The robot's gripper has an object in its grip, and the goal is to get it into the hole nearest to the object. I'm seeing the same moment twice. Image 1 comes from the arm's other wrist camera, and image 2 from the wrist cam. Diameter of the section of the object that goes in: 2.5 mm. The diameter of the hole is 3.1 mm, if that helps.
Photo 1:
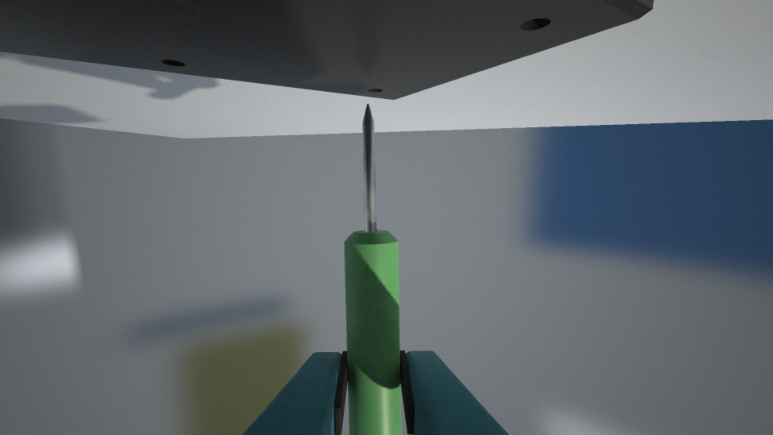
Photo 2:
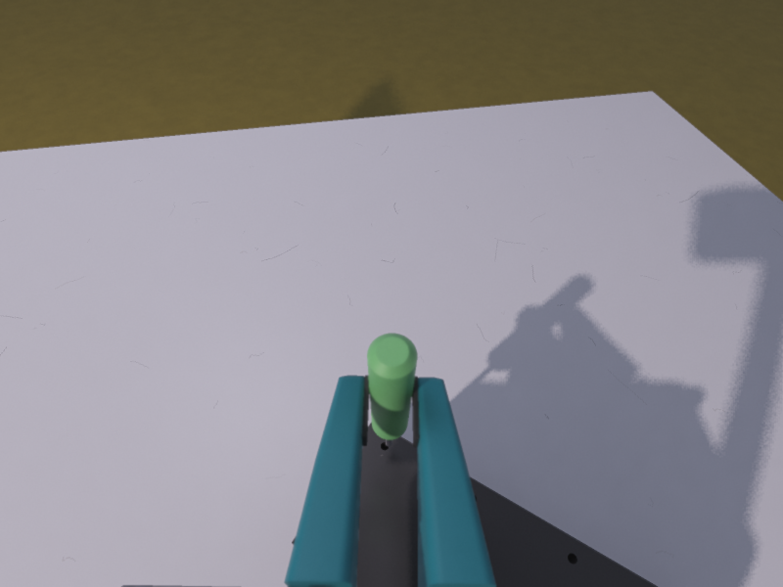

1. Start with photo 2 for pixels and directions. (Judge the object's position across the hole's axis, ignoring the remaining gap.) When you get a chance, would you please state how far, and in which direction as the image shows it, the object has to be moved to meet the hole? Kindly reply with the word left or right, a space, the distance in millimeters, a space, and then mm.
left 1.5 mm
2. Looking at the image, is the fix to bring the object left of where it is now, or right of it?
The fix is to bring it left.
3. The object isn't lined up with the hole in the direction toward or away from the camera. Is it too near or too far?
Too near
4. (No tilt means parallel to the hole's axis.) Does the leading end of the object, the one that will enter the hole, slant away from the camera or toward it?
away
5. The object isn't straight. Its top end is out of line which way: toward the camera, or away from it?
toward
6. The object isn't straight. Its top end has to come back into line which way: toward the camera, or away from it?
away
